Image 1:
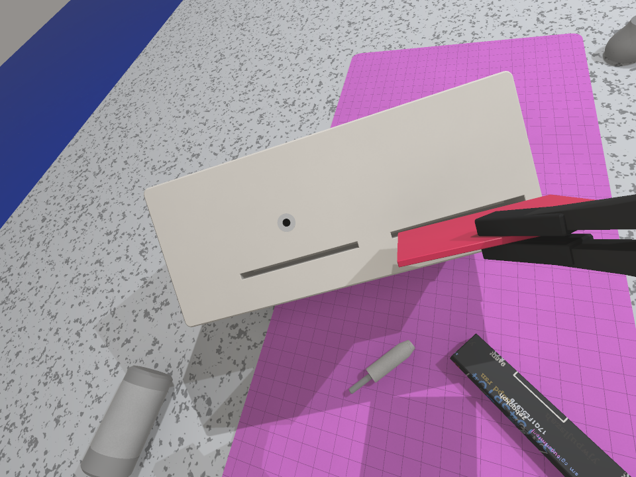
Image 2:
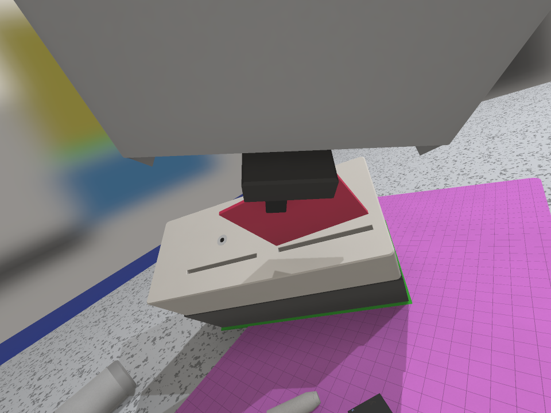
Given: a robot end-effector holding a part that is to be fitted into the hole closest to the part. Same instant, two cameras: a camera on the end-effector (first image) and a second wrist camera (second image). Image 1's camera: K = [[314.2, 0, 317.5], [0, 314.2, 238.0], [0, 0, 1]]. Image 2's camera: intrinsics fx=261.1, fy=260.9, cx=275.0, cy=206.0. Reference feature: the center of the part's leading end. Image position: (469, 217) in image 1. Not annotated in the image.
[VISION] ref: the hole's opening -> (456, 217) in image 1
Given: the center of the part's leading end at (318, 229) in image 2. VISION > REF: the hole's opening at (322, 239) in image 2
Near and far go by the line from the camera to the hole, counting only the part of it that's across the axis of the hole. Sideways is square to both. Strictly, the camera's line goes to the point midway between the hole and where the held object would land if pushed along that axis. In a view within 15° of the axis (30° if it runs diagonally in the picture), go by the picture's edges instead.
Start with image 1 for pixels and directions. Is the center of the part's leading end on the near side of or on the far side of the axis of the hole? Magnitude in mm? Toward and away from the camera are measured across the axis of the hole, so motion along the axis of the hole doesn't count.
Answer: Far side, 1.5 mm
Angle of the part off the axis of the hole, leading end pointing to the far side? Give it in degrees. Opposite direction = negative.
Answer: 8
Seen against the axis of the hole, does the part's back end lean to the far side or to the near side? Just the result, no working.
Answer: Near side
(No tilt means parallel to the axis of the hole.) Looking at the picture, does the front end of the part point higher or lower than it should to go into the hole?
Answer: higher
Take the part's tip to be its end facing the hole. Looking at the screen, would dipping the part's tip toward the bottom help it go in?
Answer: Yes
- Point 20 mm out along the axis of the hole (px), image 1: (471, 218)
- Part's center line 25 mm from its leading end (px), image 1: (483, 225)
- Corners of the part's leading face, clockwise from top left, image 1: (399, 232), (548, 194), (549, 199), (400, 236)
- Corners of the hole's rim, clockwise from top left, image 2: (277, 248), (371, 224), (373, 229), (278, 252)
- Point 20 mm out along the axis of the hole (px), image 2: (312, 225)
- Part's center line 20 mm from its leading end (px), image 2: (301, 217)
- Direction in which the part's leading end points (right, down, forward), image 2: [0.58, 0.42, 0.70]
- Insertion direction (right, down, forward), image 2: [0.44, 0.51, 0.74]
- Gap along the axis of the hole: 13.0 mm
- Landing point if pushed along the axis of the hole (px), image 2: (324, 238)
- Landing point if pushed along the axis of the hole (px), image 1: (459, 216)
